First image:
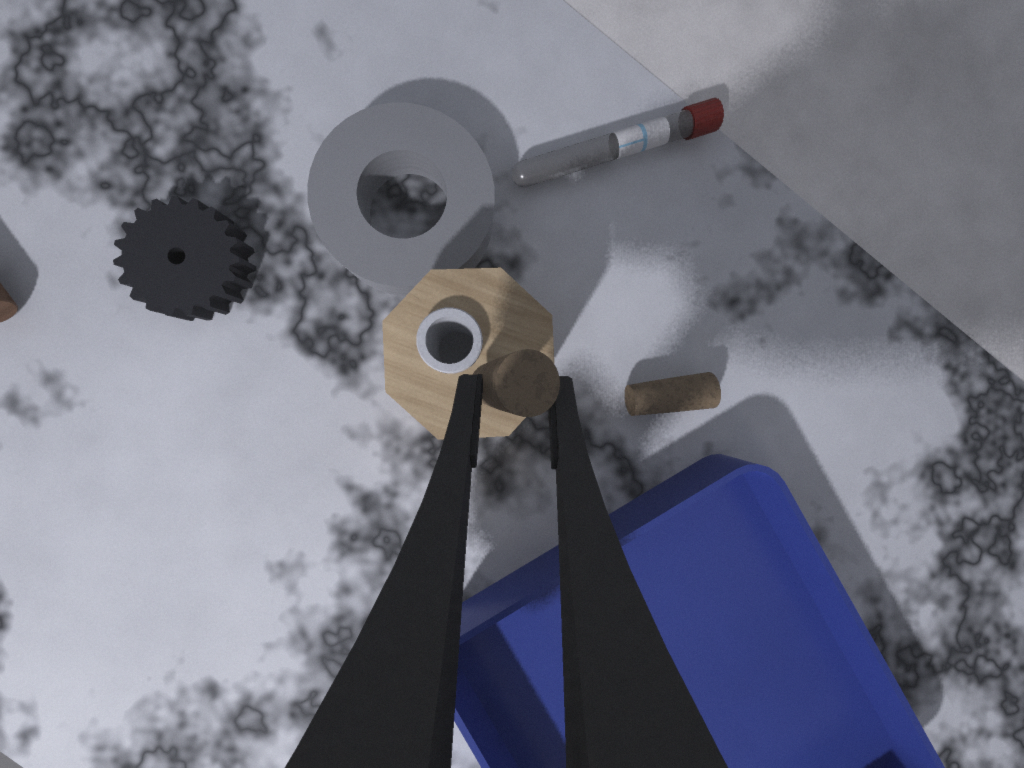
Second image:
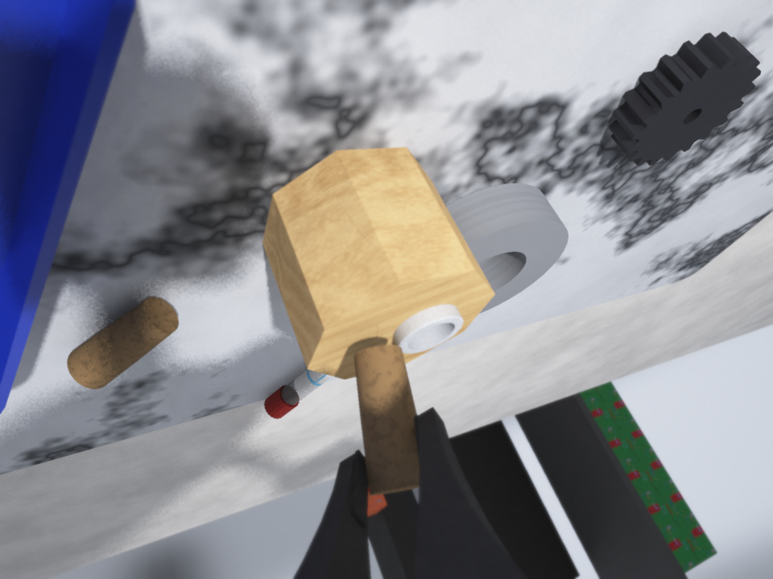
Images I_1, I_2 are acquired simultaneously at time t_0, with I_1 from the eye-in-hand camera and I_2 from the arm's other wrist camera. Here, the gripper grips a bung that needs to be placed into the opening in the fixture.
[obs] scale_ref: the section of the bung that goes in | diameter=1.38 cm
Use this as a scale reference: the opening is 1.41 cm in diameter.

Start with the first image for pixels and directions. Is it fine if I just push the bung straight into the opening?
Not yet. Tilt the bung's tail end 13.3 degrees left, pivoting on its tip. Shift the bung 12 mm left and 13 mm toward the top of the picture. Then guide it straight in.
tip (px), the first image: (491, 384)
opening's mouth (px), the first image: (449, 340)
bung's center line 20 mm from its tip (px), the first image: (510, 383)
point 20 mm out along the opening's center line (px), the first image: (442, 330)
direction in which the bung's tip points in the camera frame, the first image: [-0.29, 0.01, 0.96]
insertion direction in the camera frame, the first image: [-0.06, 0.01, 1.00]
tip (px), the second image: (377, 353)
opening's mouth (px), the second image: (431, 336)
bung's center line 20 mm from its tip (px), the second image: (391, 431)
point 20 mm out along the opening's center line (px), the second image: (463, 402)
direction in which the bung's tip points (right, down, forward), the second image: [-0.17, -0.91, 0.38]
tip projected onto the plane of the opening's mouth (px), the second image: (375, 347)
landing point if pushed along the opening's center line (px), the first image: (491, 384)

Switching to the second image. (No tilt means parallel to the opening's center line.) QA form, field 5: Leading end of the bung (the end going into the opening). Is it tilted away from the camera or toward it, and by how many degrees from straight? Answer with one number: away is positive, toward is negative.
-2.6°
